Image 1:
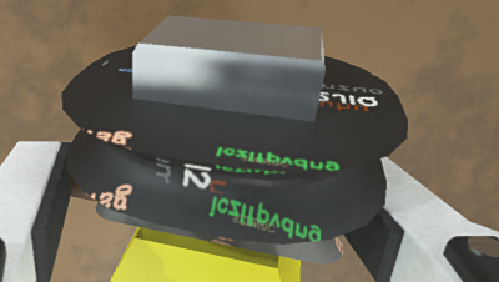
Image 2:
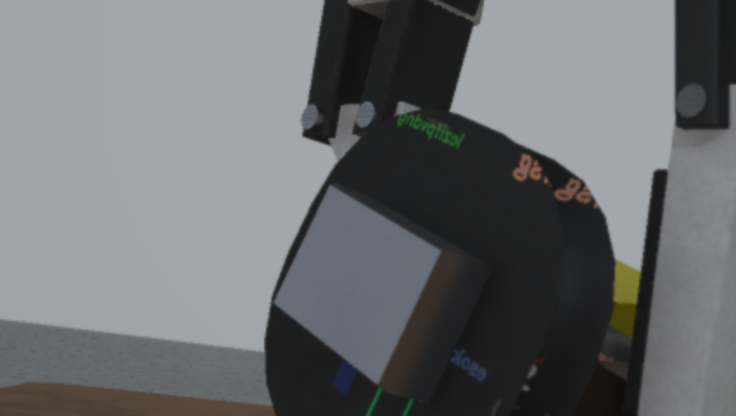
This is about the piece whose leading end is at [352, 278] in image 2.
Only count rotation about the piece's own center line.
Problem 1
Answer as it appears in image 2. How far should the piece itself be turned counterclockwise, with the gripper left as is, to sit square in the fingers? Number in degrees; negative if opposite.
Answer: 18
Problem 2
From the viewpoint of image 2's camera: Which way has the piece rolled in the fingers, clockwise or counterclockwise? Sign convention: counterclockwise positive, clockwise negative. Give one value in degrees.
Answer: -18
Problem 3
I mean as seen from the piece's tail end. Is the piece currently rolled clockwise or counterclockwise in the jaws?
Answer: Counterclockwise
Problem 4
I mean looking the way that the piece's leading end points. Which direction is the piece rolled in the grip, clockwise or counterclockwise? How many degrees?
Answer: Counterclockwise, 18°
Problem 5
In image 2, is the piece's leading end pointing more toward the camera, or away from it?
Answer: Toward
